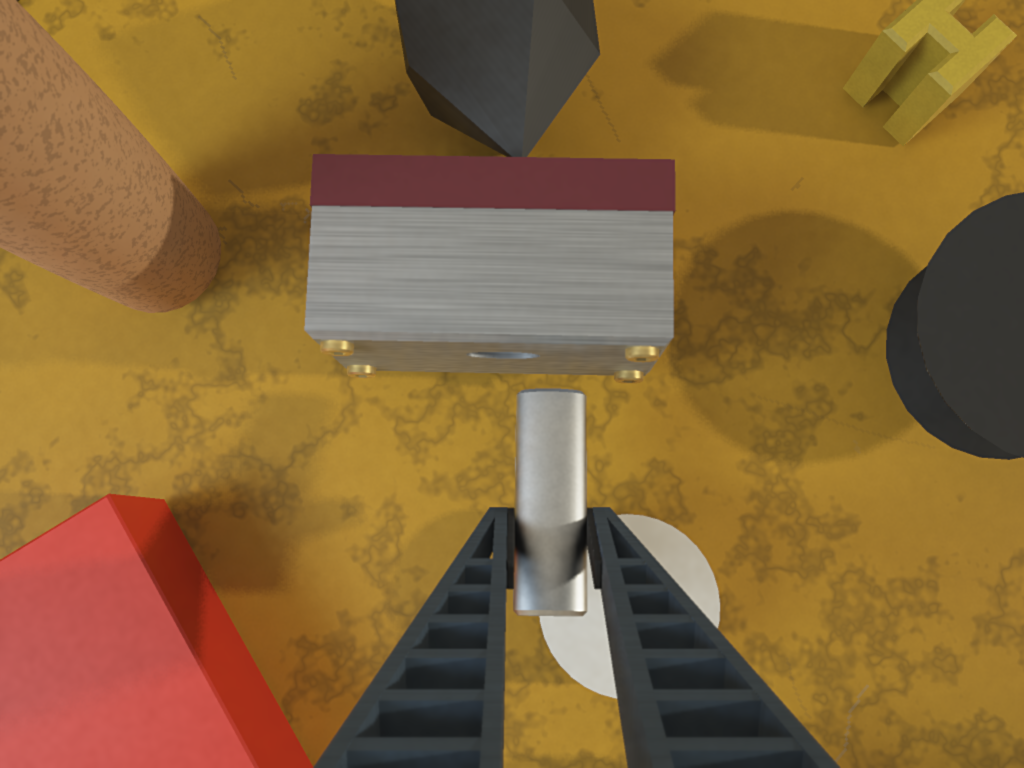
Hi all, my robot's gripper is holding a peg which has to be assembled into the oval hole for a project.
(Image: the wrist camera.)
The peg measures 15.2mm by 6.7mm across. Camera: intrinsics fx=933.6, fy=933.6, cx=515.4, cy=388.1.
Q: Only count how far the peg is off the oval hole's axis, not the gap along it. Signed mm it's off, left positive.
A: -10.6 mm
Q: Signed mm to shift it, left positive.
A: 10.6 mm
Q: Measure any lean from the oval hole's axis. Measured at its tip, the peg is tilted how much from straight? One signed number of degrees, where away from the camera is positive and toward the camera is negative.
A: +7°
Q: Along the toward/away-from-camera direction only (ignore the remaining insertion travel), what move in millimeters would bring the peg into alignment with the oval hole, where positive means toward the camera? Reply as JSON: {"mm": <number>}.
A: {"mm": 5.0}
